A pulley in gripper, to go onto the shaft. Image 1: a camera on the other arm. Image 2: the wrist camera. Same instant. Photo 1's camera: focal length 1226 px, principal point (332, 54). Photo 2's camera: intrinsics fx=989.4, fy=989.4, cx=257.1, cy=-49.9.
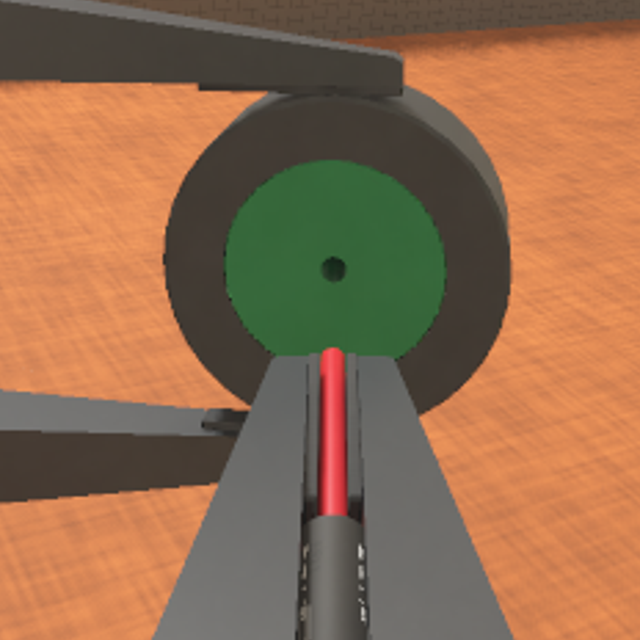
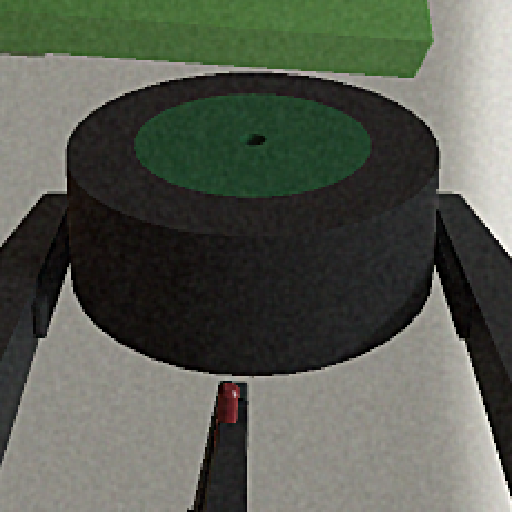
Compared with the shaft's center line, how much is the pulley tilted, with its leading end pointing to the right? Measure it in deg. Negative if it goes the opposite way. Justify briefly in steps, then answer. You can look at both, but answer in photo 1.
Leading end at (333, 269)
20 mm back along its center line: (347, 231)
If it were straight, that would be at (333, 222)
The difference has a component of 14.1 px to the right
At about 5.7 px/mm, that's 14.1 / 5.7 = 2.5 mm
Its rear end leans asin(2.5 / 20) = 7° that way, so its leading end points to the left
Answer: -7
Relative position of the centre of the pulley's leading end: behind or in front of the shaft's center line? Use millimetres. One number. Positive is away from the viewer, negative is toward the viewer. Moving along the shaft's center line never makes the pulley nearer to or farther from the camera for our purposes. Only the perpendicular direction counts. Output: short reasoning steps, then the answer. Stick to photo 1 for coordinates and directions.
Photo 1: leading end at (333, 269), shaft at (332, 356)
Photo 2: leading end at (252, 261), shaft at (229, 386)
Let g be the gap along the axis, d the offset away from photo 1's camera, and s the offset to the right in photo 1
s ≈ 0.1 mm
In photo 1 it looks 13.5 mm out along the axis: 0.47 g - 0.88 d = 13.5
In photo 2 it looks 18.3 mm out along the axis: 0.71 g - 0.04 d + 0.71 s = 18.3
Solving: g = 25.6 mm, d = -1.7 mm
Answer: -1.7
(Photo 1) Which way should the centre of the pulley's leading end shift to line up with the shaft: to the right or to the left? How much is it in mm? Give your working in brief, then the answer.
Leading end at (333, 269), shaft at (332, 356)
Gap along the axis ≈ 25.8 mm
Pushed straight on, it lands at (333, 346)
Its miss has a component of 1.0 px to the right
Scale that way ≈ 7.18 px/mm
Offset = 1.0 / 7.18 = 0.1 mm
Answer: Left, 0.1 mm
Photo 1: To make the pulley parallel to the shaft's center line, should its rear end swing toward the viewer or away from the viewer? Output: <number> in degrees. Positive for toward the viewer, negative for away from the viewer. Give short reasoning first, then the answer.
Leading end at (333, 269)
20 mm back along its center line: (347, 231)
If it were straight, that would be at (333, 222)
The difference has a component of 9.0 px away from the viewer
At about 5.33 px/mm, that's 9.0 / 5.33 = 1.7 mm
Its rear end leans asin(1.7 / 20) = 5° that way, so its leading end points toward the viewer
Answer: 5
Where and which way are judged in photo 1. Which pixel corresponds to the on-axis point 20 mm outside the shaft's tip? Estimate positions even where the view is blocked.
(332, 294)
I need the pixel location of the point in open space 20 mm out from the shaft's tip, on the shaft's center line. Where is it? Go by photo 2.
(239, 291)
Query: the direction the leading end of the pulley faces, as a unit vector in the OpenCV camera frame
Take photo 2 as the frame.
[0.00, 0.97, 0.25]
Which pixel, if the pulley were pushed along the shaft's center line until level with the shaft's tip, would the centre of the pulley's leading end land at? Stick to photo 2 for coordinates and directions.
(238, 386)
